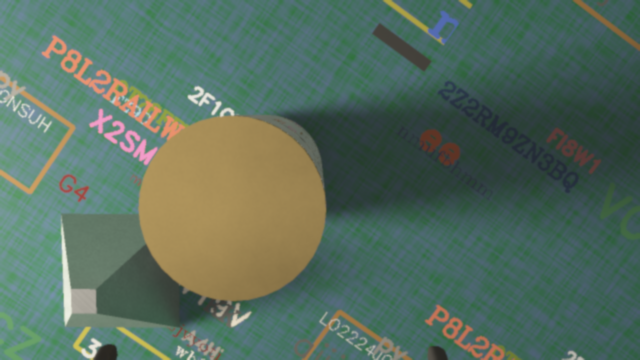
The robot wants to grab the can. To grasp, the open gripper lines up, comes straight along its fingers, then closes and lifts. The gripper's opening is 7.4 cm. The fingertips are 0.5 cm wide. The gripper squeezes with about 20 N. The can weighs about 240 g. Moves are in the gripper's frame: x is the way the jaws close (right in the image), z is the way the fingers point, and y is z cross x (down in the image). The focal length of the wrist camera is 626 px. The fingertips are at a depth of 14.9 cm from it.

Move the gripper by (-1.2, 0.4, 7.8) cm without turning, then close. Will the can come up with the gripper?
Yes

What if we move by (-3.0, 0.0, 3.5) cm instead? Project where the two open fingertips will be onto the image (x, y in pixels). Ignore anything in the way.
(47, 268) and (305, 269)

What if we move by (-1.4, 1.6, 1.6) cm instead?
(89, 357) and (361, 358)

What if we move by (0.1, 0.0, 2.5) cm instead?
(147, 288) and (418, 290)

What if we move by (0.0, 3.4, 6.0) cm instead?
(180, 310) and (392, 311)

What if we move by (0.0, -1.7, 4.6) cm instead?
(155, 196) and (407, 197)
